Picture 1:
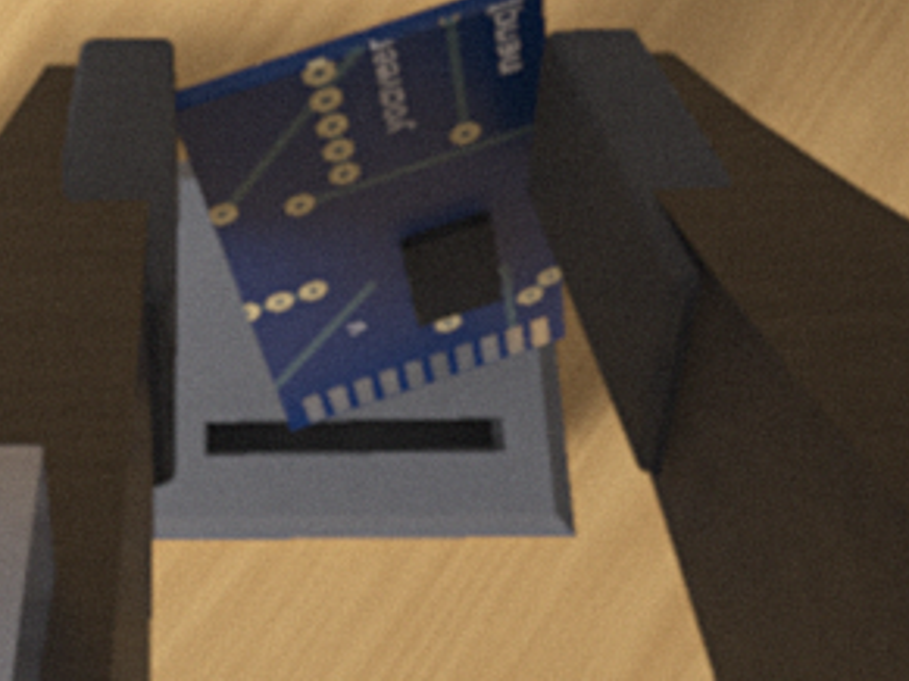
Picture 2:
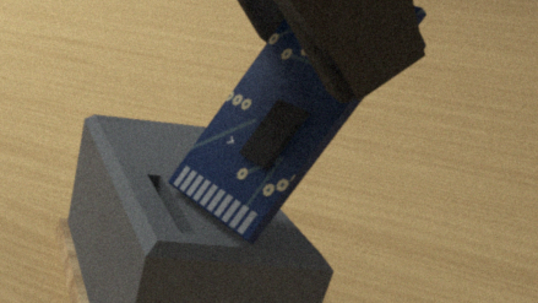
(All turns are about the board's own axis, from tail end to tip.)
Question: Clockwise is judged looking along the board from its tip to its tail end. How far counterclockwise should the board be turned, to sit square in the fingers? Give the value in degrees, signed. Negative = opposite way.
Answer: 11.8
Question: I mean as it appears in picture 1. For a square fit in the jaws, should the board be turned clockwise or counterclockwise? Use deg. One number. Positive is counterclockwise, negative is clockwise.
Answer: -11.8
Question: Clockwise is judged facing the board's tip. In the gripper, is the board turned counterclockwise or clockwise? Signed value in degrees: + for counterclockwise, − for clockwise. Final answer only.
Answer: -11.8
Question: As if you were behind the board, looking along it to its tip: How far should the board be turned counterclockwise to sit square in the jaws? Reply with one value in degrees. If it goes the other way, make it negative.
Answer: -11.8
